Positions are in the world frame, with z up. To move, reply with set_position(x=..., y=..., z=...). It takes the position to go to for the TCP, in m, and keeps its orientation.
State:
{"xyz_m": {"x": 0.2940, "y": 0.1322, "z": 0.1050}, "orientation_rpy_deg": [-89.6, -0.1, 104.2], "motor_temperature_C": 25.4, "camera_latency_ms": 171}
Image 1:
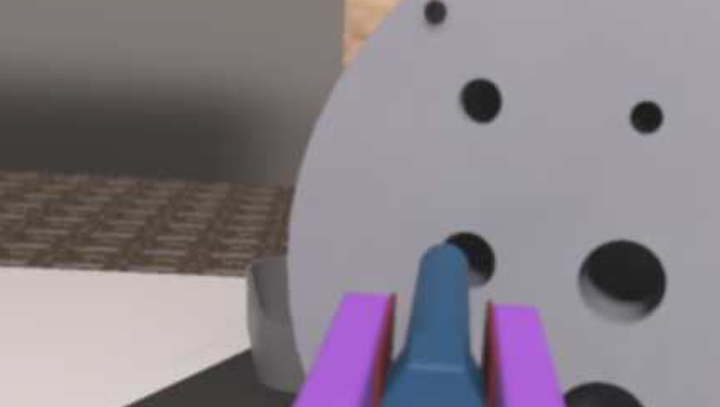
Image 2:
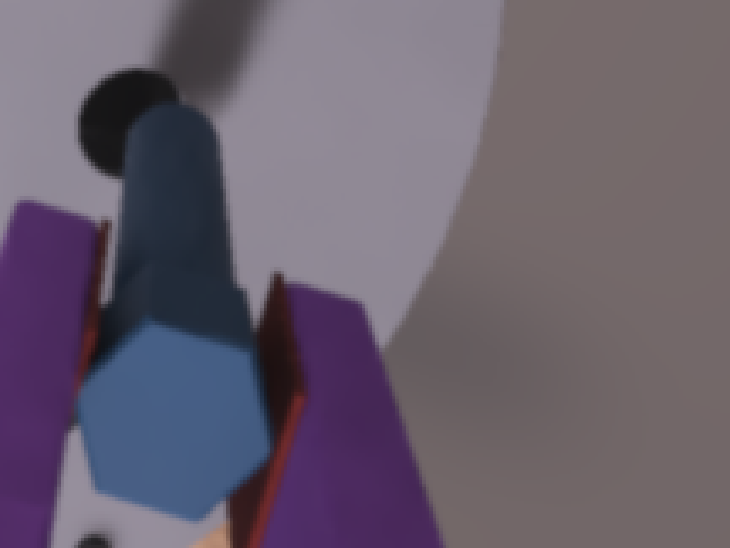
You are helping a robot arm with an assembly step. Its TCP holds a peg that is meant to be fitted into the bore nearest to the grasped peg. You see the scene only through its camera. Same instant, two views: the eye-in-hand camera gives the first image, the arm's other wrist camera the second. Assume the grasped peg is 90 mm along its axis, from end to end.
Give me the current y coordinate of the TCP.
0.1322 m
